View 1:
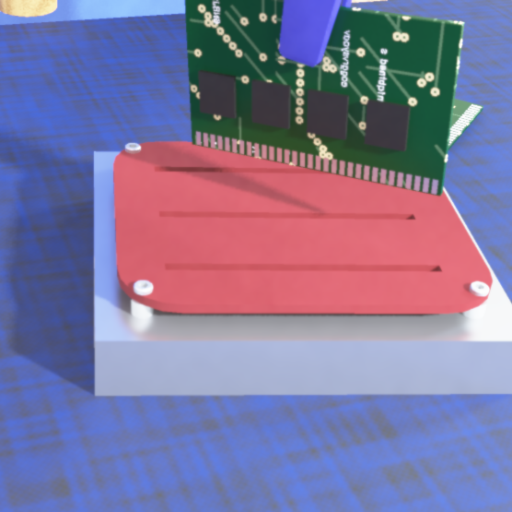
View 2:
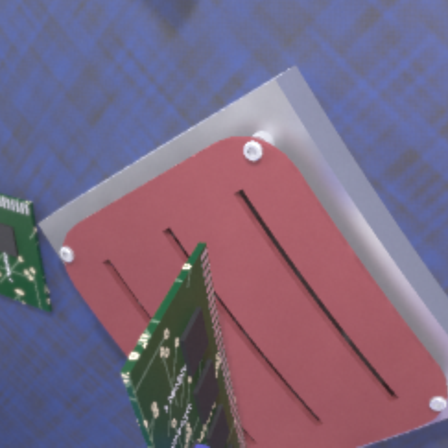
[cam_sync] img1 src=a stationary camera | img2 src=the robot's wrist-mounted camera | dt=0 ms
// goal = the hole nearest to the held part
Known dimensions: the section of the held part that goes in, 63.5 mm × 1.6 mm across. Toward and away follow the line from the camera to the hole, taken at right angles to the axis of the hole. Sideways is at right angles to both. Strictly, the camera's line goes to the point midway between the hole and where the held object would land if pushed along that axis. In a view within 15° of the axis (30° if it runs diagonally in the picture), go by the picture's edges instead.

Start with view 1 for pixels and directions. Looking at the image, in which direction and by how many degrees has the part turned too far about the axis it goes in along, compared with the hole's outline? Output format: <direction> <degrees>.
clockwise 33
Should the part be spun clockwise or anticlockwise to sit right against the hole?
anticlockwise
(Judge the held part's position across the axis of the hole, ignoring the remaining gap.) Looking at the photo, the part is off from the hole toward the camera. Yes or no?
Yes
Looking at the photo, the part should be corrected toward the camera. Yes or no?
No
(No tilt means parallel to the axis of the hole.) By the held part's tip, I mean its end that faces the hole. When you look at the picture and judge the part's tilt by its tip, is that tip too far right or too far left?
The tip is too far right.
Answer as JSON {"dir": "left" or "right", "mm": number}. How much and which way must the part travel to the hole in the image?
{"dir": "left", "mm": 3.6}
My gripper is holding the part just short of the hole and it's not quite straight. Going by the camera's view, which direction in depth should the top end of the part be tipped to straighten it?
Away from the camera
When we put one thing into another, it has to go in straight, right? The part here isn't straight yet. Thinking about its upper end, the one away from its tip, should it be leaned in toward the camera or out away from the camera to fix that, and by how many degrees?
Out away from the camera, 2 degrees.
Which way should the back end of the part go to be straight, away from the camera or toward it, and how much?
Away from the camera, 2 degrees.
